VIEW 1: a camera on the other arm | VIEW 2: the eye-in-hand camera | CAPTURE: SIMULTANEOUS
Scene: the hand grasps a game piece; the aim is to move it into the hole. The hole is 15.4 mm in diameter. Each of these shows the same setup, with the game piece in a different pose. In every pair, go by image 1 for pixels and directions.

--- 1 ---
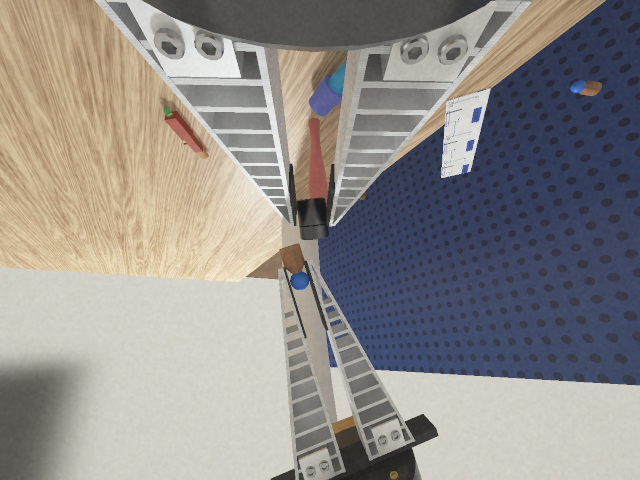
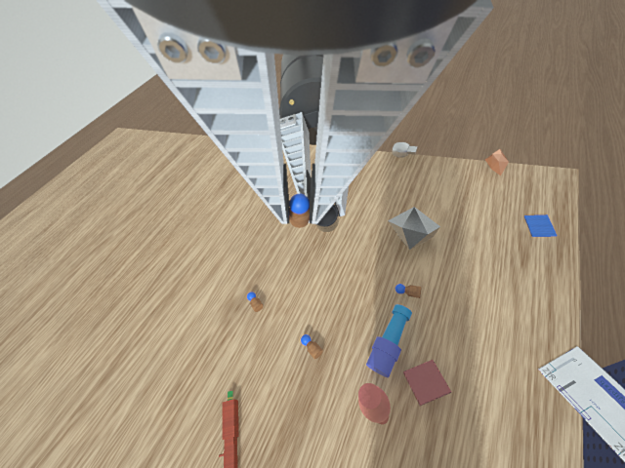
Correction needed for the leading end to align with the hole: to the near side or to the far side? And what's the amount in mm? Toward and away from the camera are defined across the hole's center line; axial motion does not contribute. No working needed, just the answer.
1.9 mm to the near side

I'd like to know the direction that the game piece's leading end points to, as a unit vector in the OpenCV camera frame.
[-0.30, -0.95, 0.03]

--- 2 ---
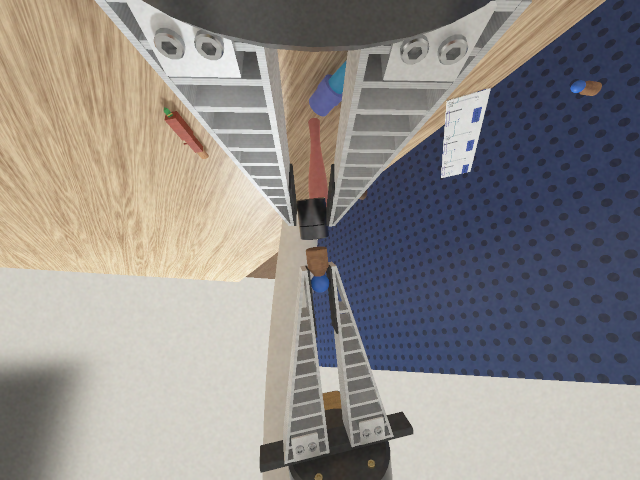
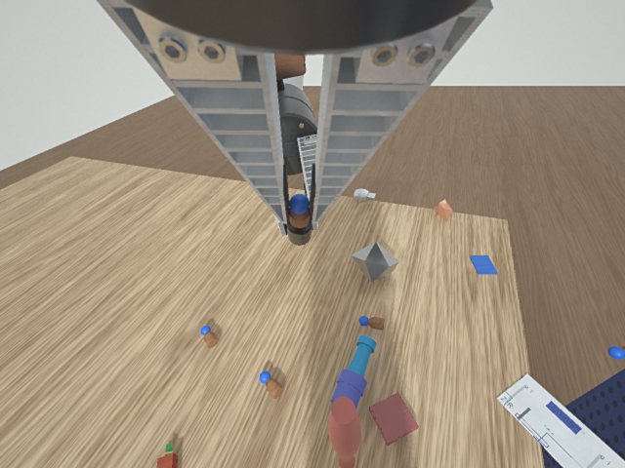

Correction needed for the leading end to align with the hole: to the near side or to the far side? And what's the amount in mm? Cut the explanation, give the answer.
0.0 mm

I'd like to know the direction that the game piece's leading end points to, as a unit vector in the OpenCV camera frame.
[-0.11, -0.98, -0.14]

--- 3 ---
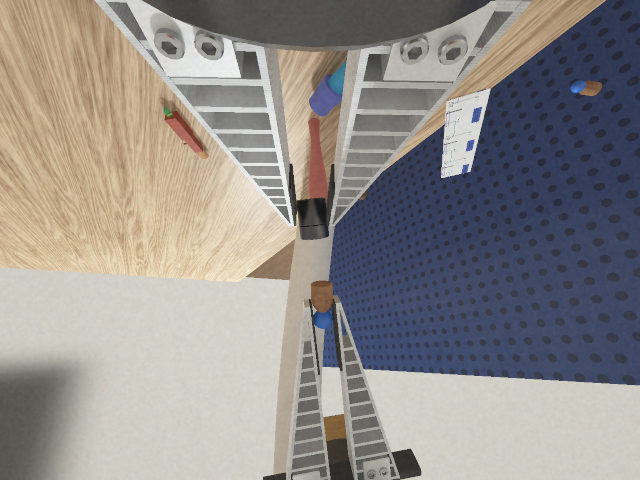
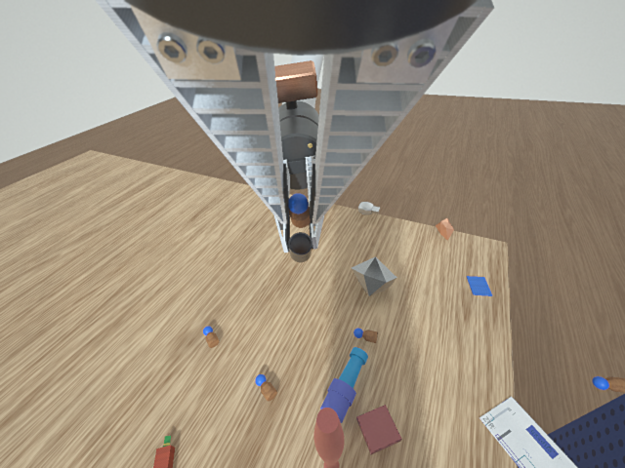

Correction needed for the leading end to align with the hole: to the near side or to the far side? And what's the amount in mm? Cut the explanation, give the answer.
8.0 mm to the far side

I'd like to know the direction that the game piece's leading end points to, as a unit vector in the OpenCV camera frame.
[-0.03, -0.99, -0.13]

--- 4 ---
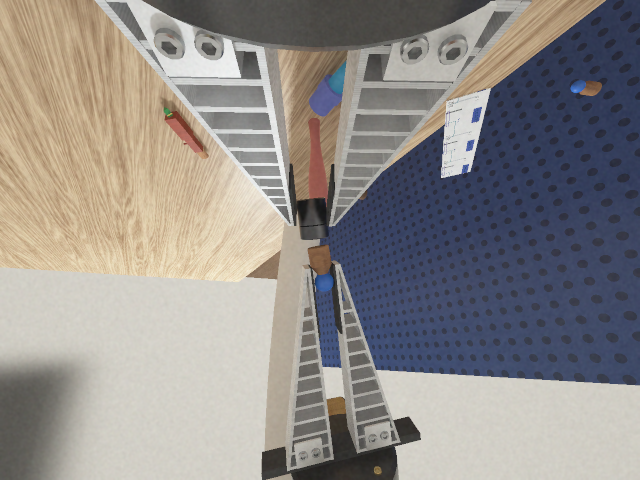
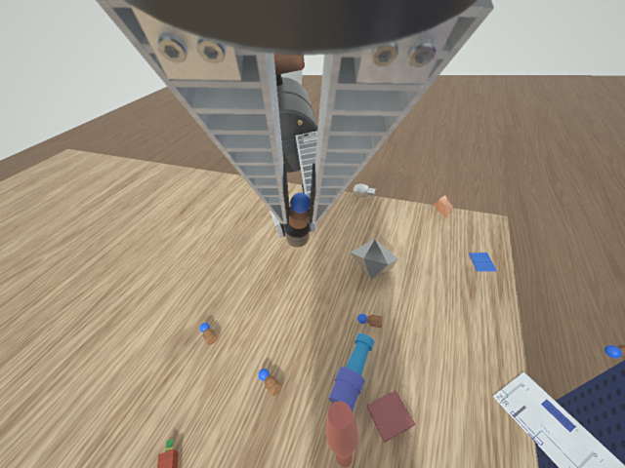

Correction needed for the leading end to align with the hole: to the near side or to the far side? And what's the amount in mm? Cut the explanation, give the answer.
1.7 mm to the far side

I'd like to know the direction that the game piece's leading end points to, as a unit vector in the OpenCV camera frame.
[-0.18, -0.98, -0.05]
